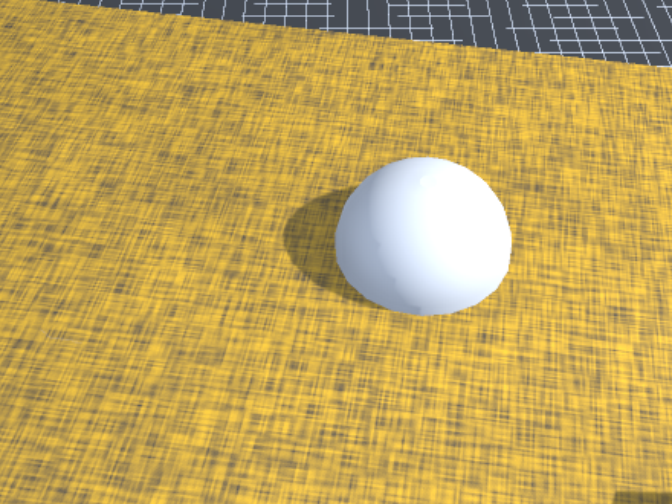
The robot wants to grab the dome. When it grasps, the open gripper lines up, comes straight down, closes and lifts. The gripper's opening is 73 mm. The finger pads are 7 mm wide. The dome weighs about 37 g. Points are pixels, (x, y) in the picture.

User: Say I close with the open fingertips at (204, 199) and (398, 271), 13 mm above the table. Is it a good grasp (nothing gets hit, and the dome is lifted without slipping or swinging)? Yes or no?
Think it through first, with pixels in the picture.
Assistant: Way in: a finger hits the dome at (405, 249).
Answer: No
